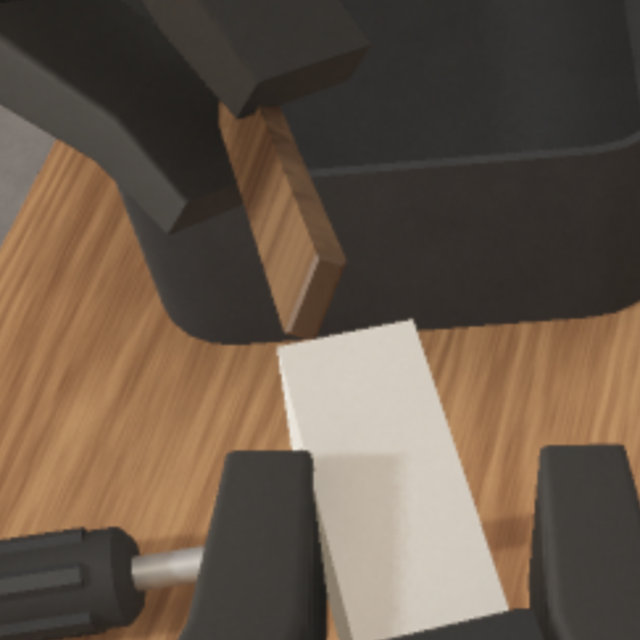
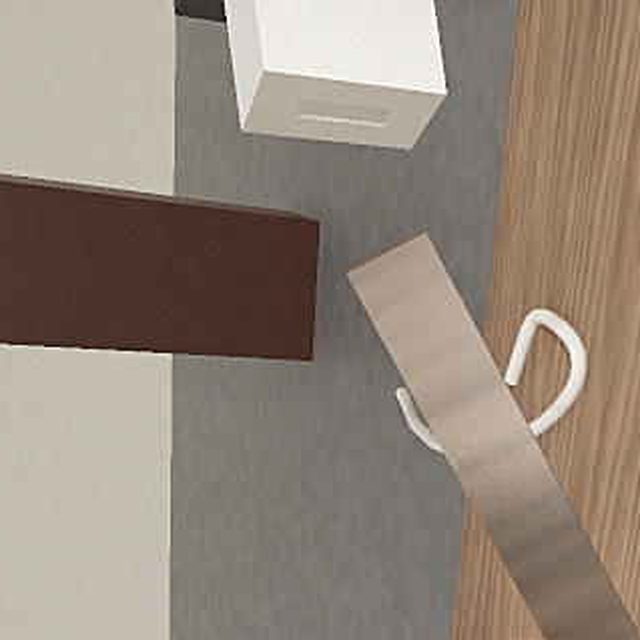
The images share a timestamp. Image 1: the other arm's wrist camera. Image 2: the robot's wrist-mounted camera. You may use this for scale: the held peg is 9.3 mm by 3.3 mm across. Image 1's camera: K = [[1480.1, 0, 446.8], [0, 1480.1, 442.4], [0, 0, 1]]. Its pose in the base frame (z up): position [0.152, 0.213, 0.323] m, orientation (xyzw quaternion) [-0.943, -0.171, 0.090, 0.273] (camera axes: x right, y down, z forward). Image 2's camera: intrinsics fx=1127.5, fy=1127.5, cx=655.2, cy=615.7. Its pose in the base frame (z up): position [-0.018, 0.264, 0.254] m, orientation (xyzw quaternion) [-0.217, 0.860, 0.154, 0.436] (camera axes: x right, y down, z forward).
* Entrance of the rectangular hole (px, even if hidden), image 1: (350, 395)
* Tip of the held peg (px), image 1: (315, 299)
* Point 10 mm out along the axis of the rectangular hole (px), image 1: (328, 317)
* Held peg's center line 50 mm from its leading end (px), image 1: (255, 135)
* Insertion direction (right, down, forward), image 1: [0.26, 0.79, -0.56]
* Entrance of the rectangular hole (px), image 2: (343, 113)
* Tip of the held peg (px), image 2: (386, 251)
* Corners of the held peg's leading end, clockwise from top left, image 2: (348, 268), (420, 230), (423, 235), (353, 272)
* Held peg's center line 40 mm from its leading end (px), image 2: (567, 588)
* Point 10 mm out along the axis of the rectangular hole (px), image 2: (356, 207)
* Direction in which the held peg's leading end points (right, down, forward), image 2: [-0.46, -0.87, -0.17]
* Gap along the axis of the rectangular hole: 14.8 mm
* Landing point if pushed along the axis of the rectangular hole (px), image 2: (367, 114)
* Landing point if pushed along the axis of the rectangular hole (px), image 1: (348, 412)
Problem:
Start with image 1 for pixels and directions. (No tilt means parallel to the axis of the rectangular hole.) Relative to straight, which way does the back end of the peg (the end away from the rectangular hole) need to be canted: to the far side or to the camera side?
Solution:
Camera side
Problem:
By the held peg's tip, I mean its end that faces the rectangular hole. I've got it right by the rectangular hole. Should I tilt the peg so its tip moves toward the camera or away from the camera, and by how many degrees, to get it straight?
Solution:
Tip away from the camera, 22.5°
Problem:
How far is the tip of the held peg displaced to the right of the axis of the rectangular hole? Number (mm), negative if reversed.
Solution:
-0.7
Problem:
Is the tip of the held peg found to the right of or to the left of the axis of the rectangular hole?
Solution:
Left
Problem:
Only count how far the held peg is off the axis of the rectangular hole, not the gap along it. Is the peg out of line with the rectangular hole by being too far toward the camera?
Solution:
No
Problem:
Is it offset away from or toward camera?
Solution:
Away
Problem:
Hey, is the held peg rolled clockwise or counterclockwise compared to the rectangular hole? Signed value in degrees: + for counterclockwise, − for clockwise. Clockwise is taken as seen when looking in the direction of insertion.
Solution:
28.9
